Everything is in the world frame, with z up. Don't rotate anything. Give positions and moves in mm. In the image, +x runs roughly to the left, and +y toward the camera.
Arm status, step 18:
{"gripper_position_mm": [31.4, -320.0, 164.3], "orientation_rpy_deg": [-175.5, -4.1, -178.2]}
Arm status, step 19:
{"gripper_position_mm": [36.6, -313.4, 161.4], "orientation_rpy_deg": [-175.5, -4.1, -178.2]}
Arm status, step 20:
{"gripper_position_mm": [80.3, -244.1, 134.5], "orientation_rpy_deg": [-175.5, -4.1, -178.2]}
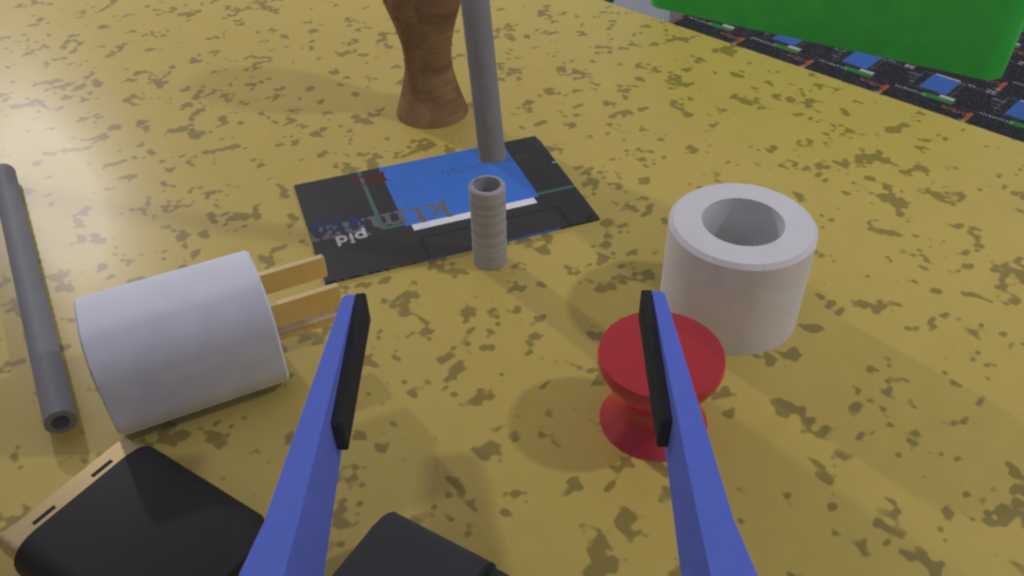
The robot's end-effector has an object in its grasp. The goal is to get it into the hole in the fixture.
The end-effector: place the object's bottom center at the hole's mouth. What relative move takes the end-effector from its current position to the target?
[1.8, 1.8, -7.2]
